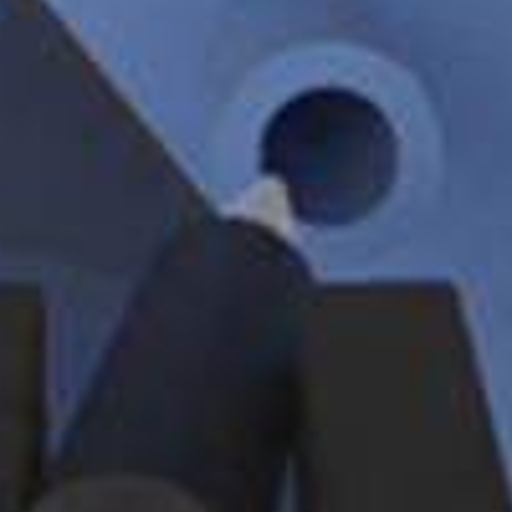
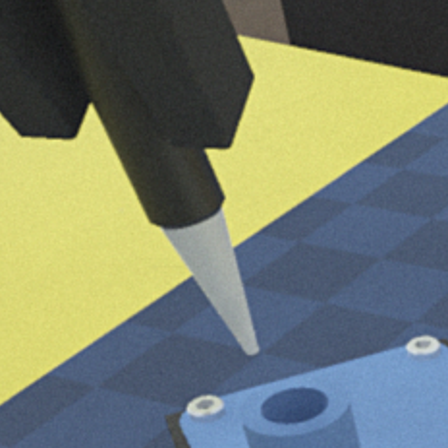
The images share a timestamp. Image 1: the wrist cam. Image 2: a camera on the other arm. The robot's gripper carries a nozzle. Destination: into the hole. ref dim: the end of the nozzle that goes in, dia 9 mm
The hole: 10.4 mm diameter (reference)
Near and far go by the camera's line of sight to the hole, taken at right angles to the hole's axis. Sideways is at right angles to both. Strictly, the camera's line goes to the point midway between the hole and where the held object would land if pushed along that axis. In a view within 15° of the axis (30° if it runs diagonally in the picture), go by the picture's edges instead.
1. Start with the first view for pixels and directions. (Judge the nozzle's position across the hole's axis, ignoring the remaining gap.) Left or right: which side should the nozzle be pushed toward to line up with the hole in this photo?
right

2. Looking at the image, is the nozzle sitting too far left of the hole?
Yes

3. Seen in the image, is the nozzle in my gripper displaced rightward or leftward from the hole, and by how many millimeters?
Leftward, 4.5 mm

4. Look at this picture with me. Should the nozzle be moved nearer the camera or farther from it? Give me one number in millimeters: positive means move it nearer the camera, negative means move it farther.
-1.4 mm

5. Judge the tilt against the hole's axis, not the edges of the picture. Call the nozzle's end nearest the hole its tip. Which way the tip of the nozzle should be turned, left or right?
It should be turned to the left.
